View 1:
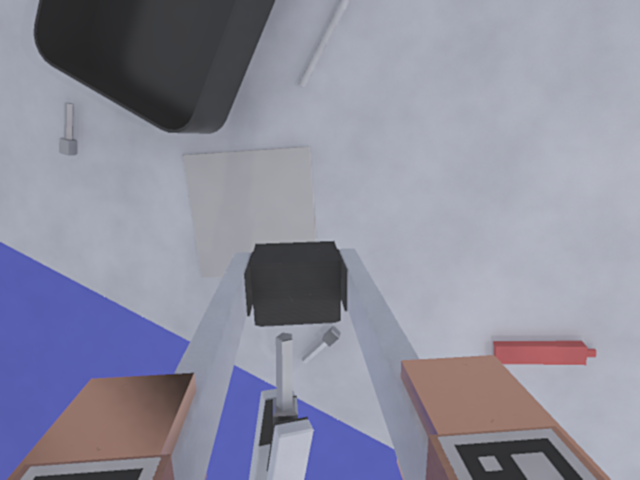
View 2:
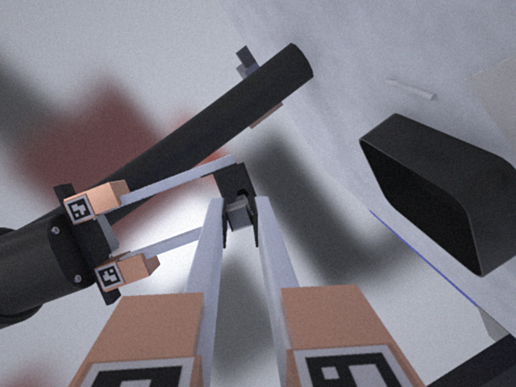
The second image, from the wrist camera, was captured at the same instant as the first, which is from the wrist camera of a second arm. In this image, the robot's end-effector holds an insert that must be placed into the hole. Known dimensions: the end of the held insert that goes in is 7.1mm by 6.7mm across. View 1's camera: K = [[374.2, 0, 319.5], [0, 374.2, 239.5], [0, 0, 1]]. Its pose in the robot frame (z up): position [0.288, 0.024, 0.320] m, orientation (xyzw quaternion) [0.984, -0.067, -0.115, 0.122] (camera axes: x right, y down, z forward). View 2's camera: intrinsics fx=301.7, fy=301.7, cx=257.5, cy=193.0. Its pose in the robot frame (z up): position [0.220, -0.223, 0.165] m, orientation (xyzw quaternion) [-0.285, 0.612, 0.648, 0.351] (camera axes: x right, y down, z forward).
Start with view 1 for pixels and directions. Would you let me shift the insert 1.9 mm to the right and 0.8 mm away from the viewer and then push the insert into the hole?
No. Swing the insert's back end 2 degrees to the right, pivoting on its leading end. Then make that move, and guide it straight in.
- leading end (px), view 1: (284, 336)
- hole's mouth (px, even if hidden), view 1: (288, 310)
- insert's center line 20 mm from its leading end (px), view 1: (285, 378)
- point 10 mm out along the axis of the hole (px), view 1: (289, 332)
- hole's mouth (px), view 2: (242, 194)
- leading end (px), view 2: (242, 200)
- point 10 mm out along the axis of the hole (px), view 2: (242, 196)
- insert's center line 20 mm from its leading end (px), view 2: (241, 206)
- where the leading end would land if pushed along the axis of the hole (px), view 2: (242, 198)
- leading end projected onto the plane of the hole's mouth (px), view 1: (283, 311)
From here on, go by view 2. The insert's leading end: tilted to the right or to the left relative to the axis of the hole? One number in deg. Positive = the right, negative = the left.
1
